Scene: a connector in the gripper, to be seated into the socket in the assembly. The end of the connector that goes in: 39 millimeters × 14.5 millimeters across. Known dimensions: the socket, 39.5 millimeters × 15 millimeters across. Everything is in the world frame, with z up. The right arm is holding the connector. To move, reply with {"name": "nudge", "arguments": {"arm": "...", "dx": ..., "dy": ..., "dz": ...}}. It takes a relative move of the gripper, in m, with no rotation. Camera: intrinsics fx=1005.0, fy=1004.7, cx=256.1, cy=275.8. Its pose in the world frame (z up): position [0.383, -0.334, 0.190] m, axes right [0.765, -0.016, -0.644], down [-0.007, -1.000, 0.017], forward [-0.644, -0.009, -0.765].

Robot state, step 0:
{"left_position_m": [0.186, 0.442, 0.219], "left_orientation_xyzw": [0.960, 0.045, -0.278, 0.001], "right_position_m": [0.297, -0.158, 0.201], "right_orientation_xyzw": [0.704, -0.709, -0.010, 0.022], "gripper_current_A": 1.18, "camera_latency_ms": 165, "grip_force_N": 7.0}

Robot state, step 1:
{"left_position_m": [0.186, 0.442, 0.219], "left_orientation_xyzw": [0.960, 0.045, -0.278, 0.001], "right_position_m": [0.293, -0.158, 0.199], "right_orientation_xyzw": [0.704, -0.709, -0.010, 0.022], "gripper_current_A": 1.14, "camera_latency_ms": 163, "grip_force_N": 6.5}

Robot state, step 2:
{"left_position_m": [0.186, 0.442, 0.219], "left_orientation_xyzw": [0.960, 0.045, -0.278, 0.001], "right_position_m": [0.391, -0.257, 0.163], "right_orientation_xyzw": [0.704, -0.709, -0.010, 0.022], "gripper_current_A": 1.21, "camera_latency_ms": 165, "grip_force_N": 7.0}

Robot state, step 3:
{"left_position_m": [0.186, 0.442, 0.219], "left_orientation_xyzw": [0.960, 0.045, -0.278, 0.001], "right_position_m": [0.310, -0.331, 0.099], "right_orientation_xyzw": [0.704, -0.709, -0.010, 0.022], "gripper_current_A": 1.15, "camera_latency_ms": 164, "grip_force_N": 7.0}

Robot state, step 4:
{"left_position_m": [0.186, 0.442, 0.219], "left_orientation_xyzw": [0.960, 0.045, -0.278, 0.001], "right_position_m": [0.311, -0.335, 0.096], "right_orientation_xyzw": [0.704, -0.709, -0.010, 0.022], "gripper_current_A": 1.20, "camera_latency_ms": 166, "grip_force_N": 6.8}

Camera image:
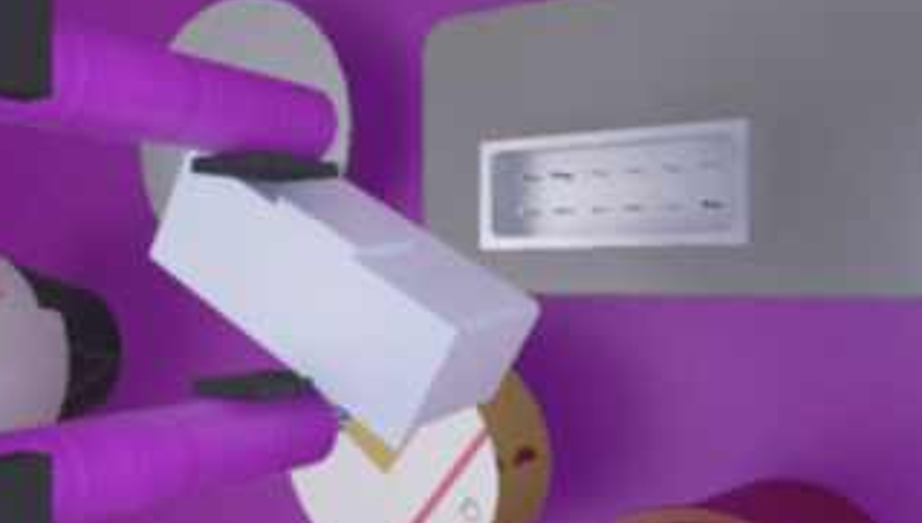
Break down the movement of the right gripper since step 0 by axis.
[0.014, -0.177, -0.105]
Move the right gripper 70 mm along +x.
{"name": "nudge", "arguments": {"arm": "right", "dx": 0.070, "dy": 0.000, "dz": 0.000}}
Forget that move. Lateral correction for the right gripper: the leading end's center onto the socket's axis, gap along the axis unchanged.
{"name": "nudge", "arguments": {"arm": "right", "dx": 0.009, "dy": 0.013, "dz": 0.000}}
